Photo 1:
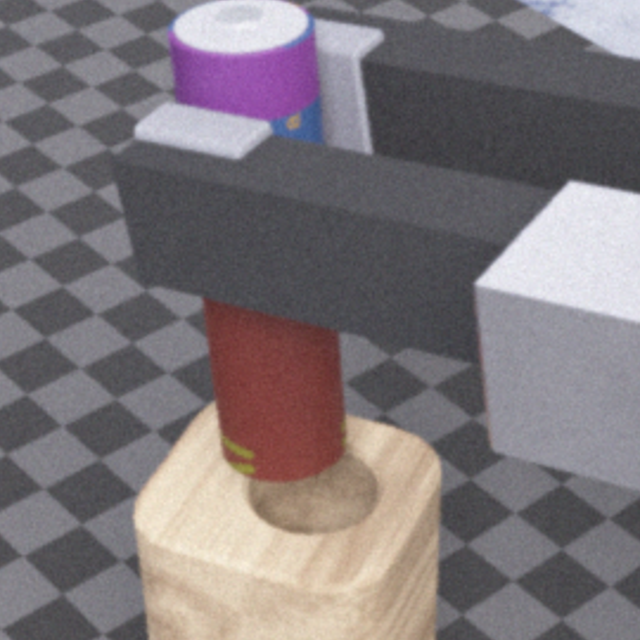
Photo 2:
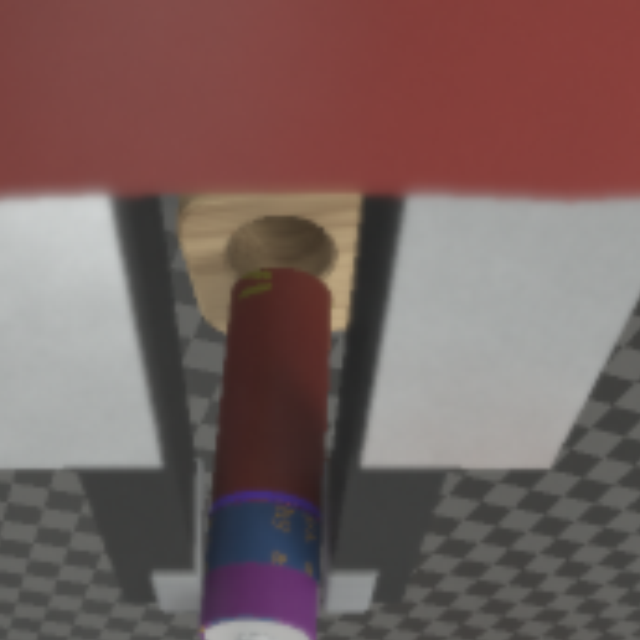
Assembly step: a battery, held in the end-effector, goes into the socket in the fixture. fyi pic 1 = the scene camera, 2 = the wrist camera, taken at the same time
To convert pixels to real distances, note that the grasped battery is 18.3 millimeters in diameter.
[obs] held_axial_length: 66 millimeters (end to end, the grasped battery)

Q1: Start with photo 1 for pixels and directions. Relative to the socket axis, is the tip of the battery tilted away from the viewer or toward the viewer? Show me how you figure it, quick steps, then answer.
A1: Tip at x=285, y=446
50 mm back along its center line: x=252, y=134
If it were straight, that would be at x=272, y=155
The difference has a component of 23.7 px away from the viewer
At about 4.3 px/mm, that's 23.7 / 4.3 = 5.5 mm
Its back end leans asin(5.5 / 50) = 6° that way, so its tip points toward the viewer
Answer: Toward
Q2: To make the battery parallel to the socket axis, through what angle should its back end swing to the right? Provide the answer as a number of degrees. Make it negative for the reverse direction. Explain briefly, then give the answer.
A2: Tip at x=285, y=446
50 mm back along its center line: x=252, y=134
If it were straight, that would be at x=272, y=155
The difference has a component of 19.5 px to the left
At about 7.87 px/mm, that's 19.5 / 7.87 = 2.5 mm
Its back end leans asin(2.5 / 50) = 3° that way, so its tip points to the right
Answer: 3
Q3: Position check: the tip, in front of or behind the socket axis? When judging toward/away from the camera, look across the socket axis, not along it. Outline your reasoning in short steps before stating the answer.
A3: Photo 1: tip at x=285, y=446, socket at x=313, y=485
Photo 2: tip at x=281, y=296, socket at x=280, y=256
Let g be the gap along the axis, d the offset away from photo 1's camera, and s the offset to the right in photo 1
s ≈ -3.9 mm
In photo 1 it looks 5.8 mm out along the axis: 0.73 g + 0.69 d + 0.01 s = 5.8
In photo 2 it looks 0.2 mm across the axis (right is positive): -0.84 d - 0.55 s = 0.2
Solving: g = 5.8 mm, d = 2.3 mm
Answer: Behind
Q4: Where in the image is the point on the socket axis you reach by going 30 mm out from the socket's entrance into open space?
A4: x=308, y=325
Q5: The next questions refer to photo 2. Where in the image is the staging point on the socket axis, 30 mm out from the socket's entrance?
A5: x=281, y=386
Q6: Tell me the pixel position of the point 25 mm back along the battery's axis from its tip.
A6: x=272, y=415
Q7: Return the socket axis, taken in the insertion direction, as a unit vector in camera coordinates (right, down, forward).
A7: [0.00, -0.89, 0.45]
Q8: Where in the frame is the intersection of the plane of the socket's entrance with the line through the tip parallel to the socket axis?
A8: x=281, y=273
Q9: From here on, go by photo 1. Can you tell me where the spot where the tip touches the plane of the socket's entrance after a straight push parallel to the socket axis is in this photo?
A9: x=286, y=475
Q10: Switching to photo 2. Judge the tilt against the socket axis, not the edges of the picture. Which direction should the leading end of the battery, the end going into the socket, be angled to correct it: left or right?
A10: left
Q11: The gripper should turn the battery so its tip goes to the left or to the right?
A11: So the tip goes to the left.
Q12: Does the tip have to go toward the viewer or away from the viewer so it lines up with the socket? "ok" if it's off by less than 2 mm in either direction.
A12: Toward
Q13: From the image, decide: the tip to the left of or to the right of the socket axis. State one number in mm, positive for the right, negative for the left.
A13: 0.2
